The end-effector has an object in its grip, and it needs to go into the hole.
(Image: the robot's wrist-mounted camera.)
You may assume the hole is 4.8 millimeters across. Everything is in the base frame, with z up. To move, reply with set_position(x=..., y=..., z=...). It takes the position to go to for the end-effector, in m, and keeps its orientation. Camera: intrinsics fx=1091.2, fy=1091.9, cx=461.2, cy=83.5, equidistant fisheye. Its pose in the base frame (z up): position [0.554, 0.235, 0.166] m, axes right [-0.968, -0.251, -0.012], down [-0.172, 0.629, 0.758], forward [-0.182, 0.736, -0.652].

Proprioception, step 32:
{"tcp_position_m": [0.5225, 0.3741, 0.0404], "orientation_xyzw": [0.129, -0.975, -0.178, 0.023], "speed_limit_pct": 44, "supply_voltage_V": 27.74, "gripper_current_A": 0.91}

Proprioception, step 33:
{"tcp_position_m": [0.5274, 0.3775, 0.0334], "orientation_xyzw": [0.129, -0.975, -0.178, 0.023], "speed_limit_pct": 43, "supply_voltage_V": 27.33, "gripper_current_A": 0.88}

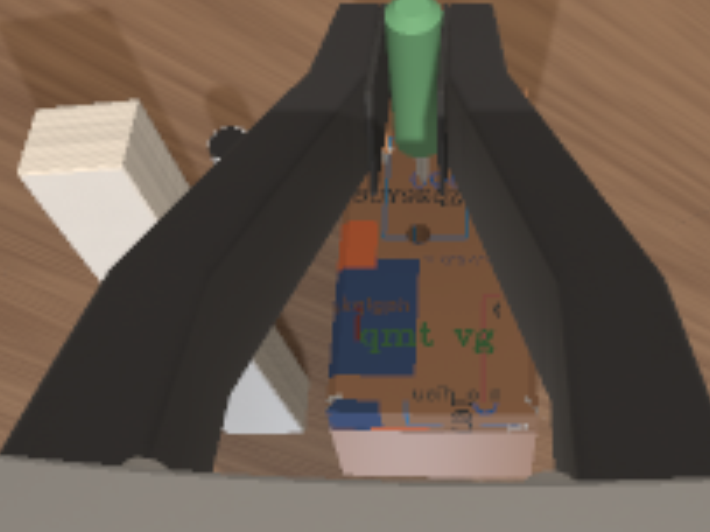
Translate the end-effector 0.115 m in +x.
set_position(x=0.6424, y=0.3775, z=0.0334)

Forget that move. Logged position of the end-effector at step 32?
[0.5225, 0.3741, 0.0404]

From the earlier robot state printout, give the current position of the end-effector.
[0.5274, 0.3775, 0.0334]

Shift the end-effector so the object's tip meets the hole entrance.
set_position(x=0.5267, y=0.3838, z=0.0416)
